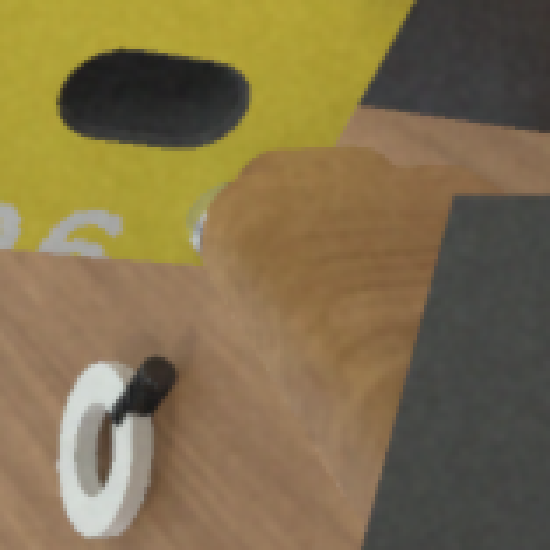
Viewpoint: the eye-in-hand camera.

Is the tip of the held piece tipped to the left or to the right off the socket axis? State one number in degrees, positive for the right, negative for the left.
-11

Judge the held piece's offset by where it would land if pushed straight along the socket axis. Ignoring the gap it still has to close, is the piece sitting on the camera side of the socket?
No

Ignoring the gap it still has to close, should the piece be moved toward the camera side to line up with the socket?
Yes

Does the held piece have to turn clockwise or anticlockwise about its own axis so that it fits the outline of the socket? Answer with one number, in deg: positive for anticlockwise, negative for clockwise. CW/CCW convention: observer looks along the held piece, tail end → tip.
-10

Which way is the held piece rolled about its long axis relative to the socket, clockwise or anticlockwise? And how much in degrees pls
10° anticlockwise

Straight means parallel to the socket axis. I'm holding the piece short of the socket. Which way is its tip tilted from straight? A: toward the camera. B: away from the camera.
B

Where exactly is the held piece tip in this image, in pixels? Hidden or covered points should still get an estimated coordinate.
(310, 188)

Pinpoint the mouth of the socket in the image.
(156, 100)

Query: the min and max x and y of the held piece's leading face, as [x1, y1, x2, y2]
[231, 146, 385, 230]

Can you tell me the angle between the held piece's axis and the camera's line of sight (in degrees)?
34

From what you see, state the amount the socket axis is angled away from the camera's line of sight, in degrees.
43

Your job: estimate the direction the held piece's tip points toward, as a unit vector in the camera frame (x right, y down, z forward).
[-0.51, -0.38, 0.77]

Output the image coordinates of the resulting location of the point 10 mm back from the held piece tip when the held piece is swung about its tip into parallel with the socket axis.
(356, 286)

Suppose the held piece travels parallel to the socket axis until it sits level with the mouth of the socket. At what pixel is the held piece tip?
(276, 115)

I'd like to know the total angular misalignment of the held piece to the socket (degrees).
19
